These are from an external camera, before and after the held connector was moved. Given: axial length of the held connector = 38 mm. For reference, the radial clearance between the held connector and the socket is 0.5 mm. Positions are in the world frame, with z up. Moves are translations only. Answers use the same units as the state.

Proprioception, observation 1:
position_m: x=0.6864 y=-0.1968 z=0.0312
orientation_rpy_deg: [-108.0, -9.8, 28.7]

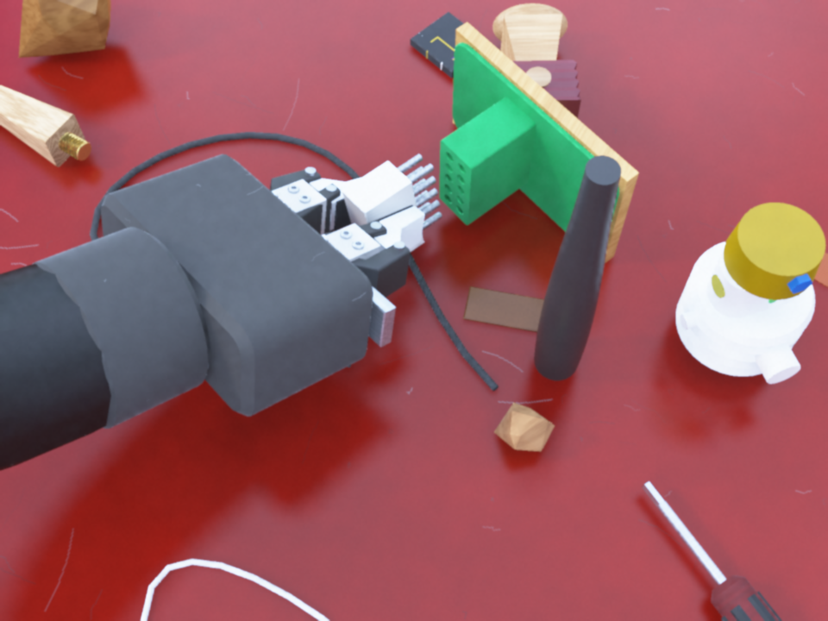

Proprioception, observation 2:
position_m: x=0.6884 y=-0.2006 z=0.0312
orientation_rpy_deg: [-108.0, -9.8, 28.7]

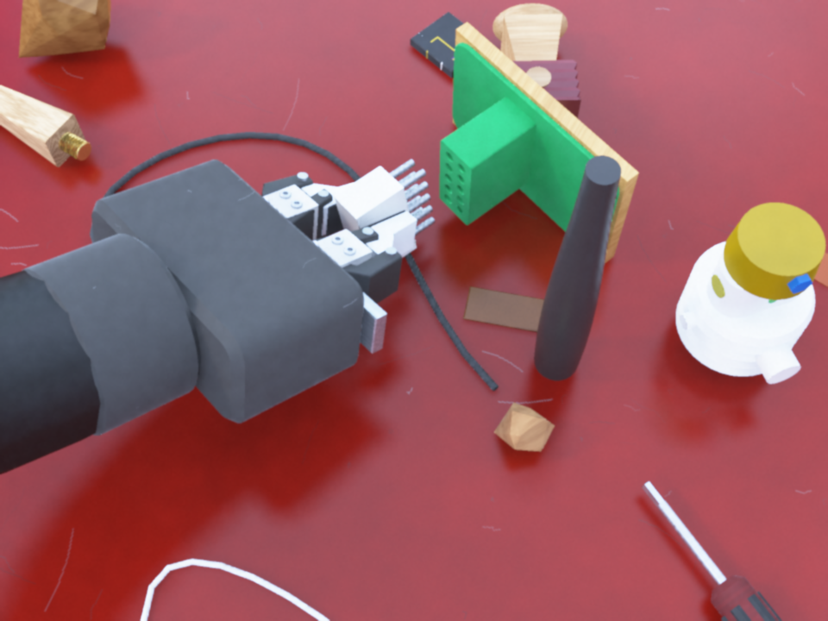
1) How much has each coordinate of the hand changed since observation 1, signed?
x=0.0020 y=-0.0038 z=0.0000
